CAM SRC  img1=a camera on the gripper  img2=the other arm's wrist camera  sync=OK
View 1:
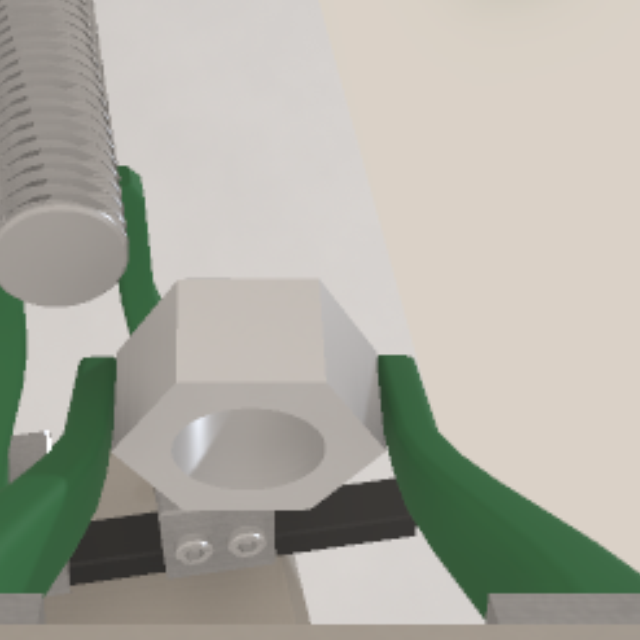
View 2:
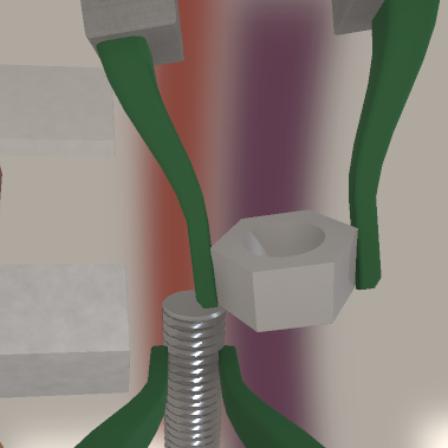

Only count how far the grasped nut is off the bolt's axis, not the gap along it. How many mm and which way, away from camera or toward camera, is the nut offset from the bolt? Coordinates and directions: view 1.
11.8 mm away from the camera.

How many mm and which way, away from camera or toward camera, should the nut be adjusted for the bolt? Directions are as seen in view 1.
11.8 mm toward the camera.

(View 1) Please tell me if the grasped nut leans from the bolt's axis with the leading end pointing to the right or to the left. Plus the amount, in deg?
9° right

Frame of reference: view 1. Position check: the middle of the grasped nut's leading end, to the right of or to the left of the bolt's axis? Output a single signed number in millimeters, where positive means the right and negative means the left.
+19.0

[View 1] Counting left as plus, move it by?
19.0 mm

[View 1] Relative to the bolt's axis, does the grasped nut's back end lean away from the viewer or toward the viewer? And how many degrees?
4° away
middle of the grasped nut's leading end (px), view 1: [246, 350]
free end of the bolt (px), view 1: [59, 261]
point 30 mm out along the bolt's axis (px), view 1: [80, 482]
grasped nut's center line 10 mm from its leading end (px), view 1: [247, 423]
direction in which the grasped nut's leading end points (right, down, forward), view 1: [0.01, -0.82, 0.57]
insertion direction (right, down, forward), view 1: [-0.13, -0.76, 0.63]
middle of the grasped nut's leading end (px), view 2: [285, 296]
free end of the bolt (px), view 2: [194, 302]
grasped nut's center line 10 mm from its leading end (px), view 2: [283, 254]
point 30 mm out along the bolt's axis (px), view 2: [195, 174]
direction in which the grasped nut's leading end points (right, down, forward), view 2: [0.15, 0.80, 0.58]
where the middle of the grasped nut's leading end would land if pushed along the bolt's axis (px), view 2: [282, 324]
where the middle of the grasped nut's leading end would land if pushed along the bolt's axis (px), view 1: [236, 306]

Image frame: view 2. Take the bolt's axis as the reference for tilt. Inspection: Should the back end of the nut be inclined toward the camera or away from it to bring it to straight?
The back end should be inclined 5° away from the camera.

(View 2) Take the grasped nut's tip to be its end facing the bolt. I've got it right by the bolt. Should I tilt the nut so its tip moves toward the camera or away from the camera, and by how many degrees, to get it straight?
Tip toward the camera, 5°
